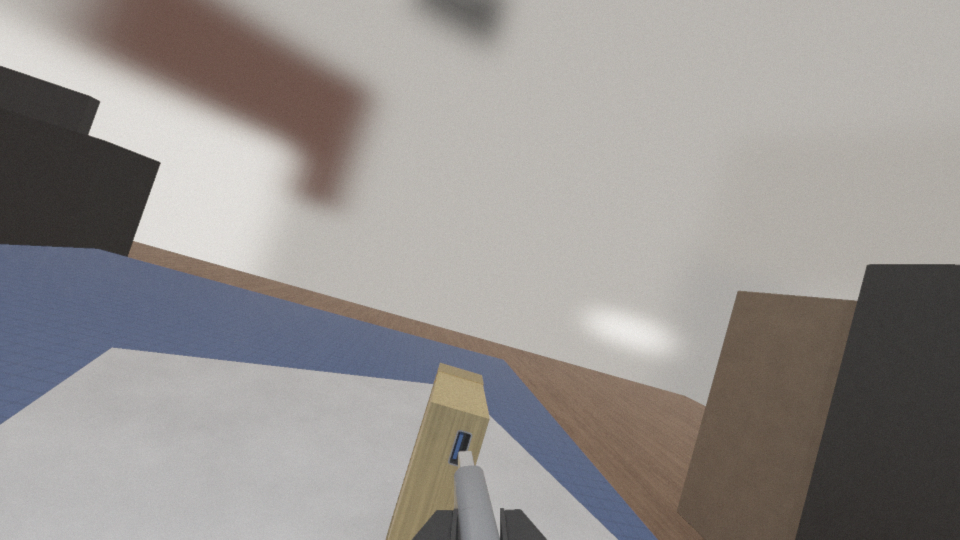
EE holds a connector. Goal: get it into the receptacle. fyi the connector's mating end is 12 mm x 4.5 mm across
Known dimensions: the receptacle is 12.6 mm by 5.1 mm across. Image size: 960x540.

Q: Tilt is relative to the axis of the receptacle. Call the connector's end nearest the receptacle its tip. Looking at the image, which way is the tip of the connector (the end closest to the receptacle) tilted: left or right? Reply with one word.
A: left
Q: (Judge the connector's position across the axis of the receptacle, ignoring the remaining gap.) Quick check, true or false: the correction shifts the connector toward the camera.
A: False
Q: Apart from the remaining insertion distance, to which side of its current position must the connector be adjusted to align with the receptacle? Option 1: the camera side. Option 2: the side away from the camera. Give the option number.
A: 2
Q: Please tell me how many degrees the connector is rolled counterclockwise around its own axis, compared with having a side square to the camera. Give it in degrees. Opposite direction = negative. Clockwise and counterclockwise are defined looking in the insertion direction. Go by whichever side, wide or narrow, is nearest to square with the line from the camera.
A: -9
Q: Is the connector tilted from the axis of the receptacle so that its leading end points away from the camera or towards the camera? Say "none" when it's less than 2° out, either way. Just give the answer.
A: Towards
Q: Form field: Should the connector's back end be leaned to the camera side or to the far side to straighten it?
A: The back end should be leaned 3° to the camera side.
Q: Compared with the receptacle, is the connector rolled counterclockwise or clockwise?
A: Counterclockwise
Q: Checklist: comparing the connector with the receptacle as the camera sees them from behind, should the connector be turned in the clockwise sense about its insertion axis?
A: Yes
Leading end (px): [464, 468]
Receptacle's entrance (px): [460, 448]
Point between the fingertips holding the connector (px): [478, 533]
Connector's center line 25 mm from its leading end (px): [474, 528]
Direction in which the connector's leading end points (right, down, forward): [-0.14, -0.03, 0.99]
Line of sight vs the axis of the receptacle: 27°
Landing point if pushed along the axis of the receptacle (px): [464, 442]
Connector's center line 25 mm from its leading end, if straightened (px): [465, 523]
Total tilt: 6°
